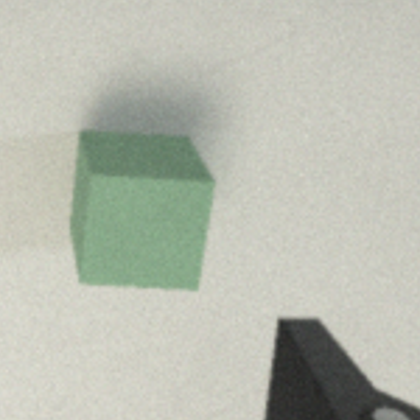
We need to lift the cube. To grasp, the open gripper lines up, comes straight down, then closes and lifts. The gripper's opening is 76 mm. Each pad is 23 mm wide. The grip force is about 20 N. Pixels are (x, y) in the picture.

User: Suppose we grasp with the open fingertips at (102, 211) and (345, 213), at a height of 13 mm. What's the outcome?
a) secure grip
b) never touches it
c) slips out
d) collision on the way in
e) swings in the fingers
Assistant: d
